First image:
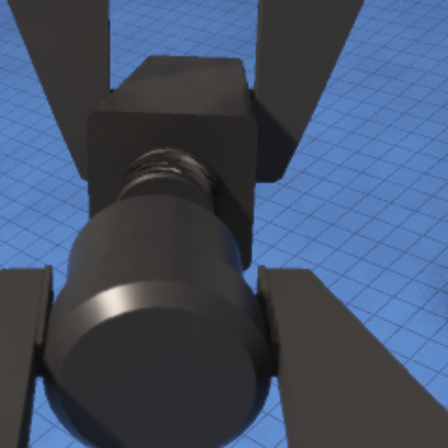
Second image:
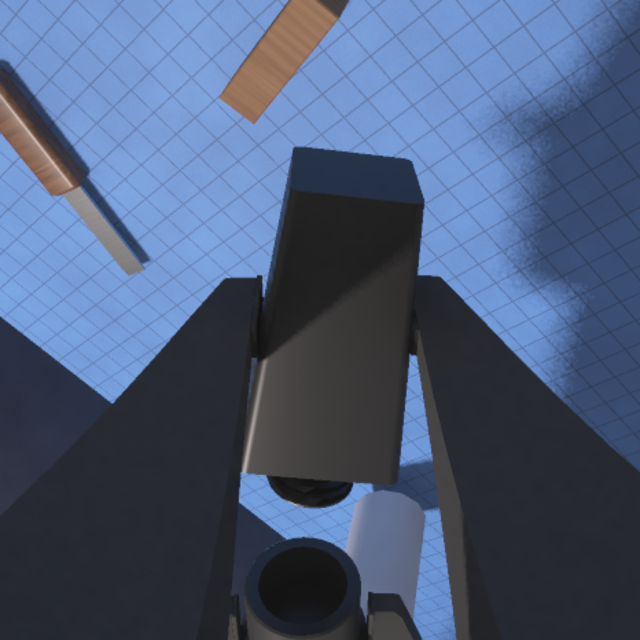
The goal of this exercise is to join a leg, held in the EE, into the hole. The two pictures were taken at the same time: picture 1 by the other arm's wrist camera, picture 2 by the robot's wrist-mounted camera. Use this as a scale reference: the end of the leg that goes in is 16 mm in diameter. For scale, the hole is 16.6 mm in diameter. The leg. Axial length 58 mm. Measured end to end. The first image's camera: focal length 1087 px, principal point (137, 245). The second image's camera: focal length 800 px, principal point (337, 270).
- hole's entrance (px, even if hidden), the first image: (154, 270)
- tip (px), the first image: (163, 223)
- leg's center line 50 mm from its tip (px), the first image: (190, 115)
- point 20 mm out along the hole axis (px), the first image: (152, 195)
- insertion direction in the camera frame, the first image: [0.00, 0.51, -0.86]
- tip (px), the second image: (310, 478)
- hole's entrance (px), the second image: (302, 583)
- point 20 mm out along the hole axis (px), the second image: (301, 510)
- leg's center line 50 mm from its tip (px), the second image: (348, 222)
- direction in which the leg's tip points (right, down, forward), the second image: [-0.13, 0.88, 0.45]
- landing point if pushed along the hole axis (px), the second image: (311, 558)
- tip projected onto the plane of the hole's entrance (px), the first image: (166, 306)
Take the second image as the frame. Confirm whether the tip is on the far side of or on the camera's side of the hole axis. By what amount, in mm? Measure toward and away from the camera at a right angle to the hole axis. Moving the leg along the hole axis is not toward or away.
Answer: far side, 5.5 mm
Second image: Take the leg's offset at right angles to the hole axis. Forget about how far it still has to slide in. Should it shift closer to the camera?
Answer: Yes
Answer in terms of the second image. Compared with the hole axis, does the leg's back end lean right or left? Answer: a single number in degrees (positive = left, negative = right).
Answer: -7
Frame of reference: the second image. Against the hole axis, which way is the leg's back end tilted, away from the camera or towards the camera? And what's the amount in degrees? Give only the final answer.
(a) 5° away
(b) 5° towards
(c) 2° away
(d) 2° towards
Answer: a
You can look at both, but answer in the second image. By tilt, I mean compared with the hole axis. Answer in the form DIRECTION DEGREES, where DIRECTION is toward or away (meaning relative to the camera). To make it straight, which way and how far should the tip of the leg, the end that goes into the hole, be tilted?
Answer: away 5
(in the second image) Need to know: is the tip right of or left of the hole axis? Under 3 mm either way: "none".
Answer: none
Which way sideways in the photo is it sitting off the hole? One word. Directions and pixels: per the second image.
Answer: right
